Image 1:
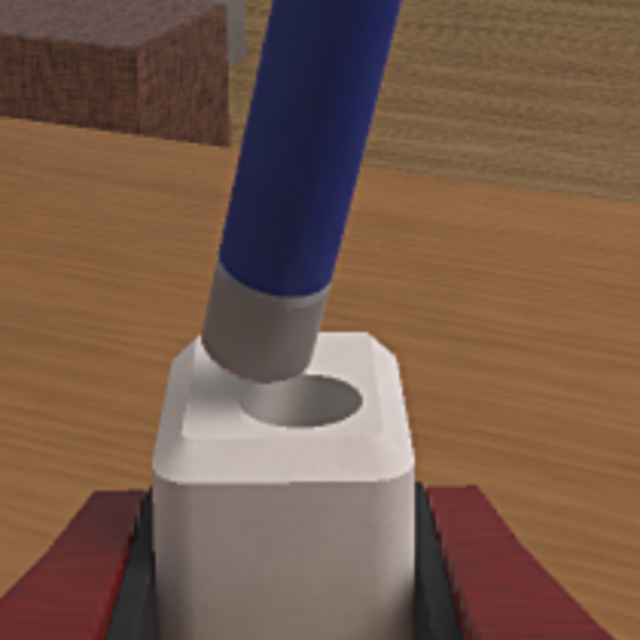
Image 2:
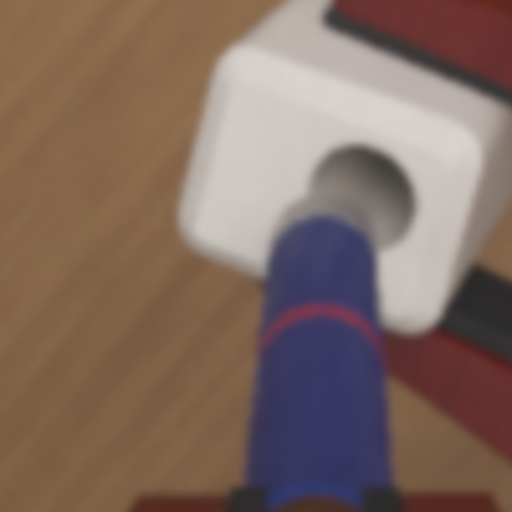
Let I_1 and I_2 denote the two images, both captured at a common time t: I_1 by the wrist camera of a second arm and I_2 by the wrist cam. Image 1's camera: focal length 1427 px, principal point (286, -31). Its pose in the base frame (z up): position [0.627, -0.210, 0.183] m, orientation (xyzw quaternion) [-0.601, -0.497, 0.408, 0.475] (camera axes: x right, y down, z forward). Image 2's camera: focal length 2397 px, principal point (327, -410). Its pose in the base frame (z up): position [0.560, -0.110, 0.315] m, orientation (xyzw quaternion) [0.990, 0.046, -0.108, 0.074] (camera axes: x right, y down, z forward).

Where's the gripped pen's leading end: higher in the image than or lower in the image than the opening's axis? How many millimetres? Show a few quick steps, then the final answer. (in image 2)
Leading end at (322, 244), opening at (361, 198)
Gap along the axis ≈ 3.1 mm
Pushed straight in, it lands at (333, 230)
Its miss has a component of 35.1 px toward the bottom of the picture
Scale that way ≈ 11.37 px/mm
Offset = 35.1 / 11.37 = 3.1 mm
Answer: Lower, 3.1 mm

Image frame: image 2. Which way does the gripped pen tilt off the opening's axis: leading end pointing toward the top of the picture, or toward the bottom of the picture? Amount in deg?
Down, 8°

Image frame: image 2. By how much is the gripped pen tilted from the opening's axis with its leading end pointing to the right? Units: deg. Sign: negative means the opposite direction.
-17

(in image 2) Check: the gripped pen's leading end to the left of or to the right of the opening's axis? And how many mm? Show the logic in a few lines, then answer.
Leading end at (322, 244), opening at (361, 198)
Gap along the axis ≈ 3.1 mm
Pushed straight in, it lands at (333, 230)
Its miss has a component of 28.3 px to the left
Scale that way ≈ 11.4 px/mm
Offset = 28.3 / 11.4 = 2.5 mm
Answer: Left, 2.5 mm
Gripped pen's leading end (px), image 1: (254, 354)
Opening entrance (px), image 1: (301, 399)
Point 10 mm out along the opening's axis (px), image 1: (299, 277)
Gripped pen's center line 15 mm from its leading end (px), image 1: (292, 193)
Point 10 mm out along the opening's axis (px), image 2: (327, 242)
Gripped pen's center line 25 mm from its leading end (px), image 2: (321, 328)
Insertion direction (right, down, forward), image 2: [0.29, -0.11, 0.95]
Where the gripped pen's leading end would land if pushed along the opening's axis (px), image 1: (255, 391)

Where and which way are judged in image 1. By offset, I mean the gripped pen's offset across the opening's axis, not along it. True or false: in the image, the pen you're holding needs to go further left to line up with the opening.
False

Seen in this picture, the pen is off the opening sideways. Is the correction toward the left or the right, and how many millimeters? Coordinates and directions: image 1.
Toward the right, 3.6 mm
